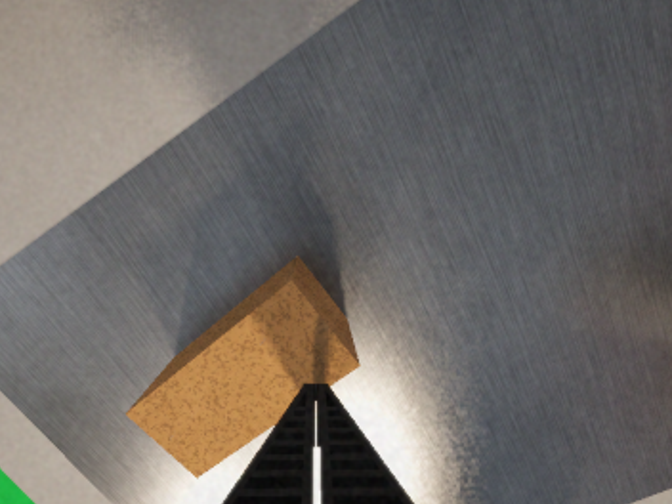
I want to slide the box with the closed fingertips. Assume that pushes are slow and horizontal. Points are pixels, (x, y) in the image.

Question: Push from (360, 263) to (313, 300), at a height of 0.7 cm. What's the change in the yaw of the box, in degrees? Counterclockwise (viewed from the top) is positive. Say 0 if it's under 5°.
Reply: 0
